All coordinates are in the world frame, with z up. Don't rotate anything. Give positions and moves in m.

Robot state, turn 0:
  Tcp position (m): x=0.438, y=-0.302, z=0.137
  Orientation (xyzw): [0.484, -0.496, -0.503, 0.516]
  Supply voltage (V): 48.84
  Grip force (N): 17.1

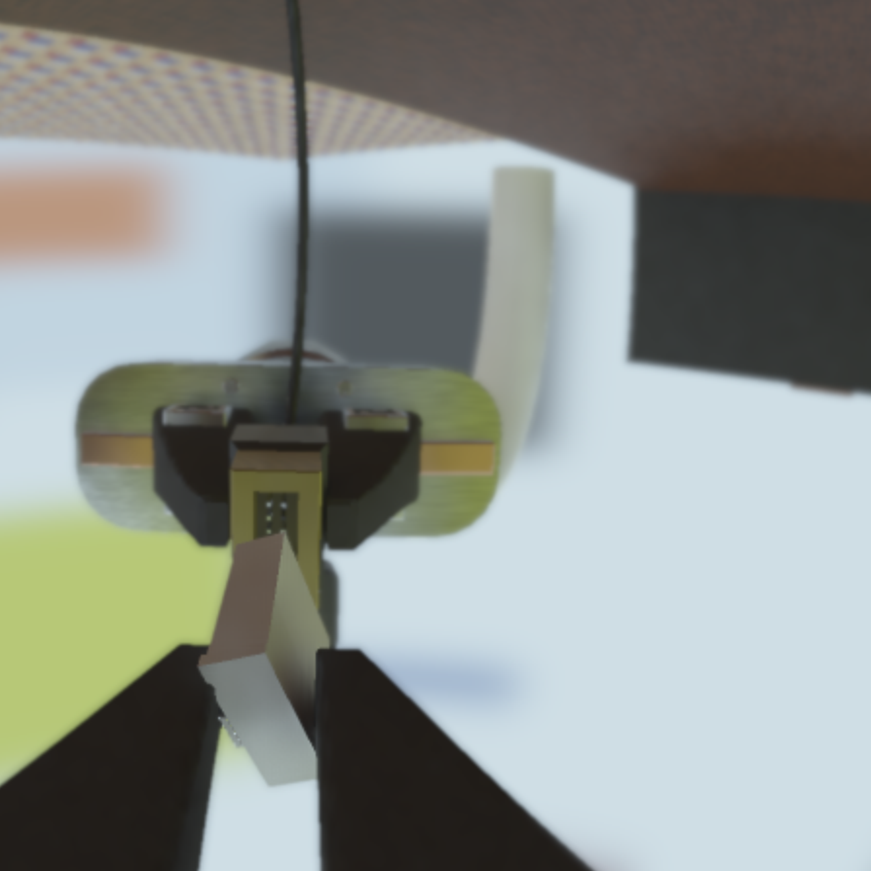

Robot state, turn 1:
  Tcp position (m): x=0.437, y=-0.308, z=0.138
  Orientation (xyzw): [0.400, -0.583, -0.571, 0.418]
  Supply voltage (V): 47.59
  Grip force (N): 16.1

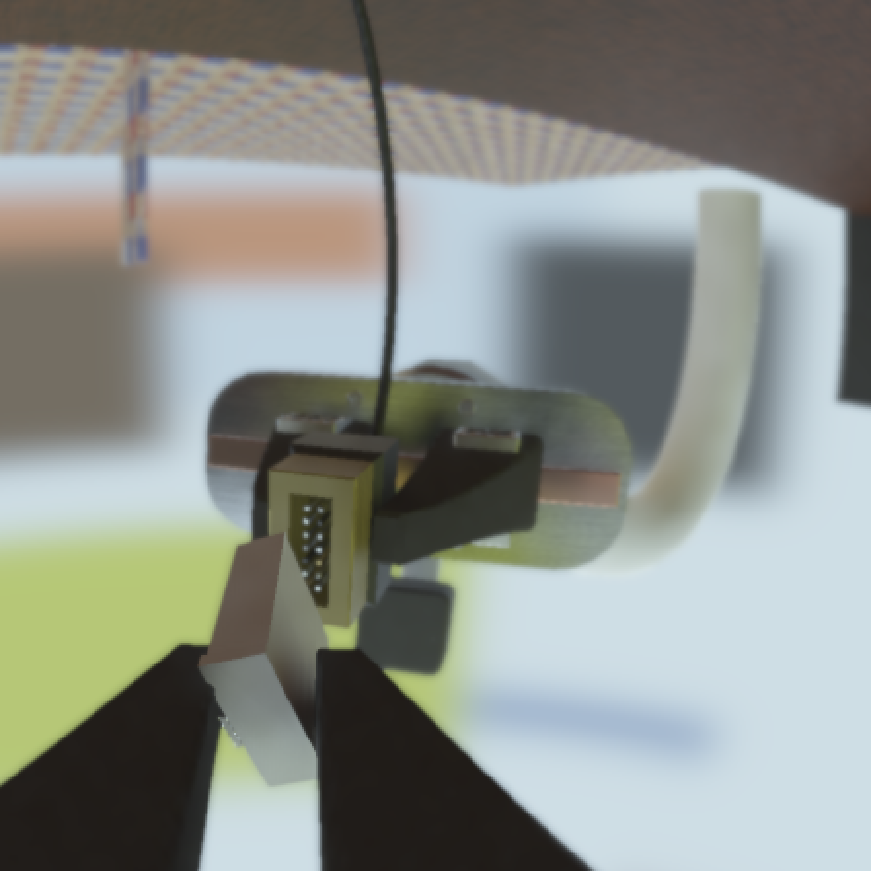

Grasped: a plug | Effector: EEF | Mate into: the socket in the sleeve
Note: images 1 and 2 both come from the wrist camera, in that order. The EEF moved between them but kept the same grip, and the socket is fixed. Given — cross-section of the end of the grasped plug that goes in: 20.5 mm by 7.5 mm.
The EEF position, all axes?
x=0.437, y=-0.308, z=0.138
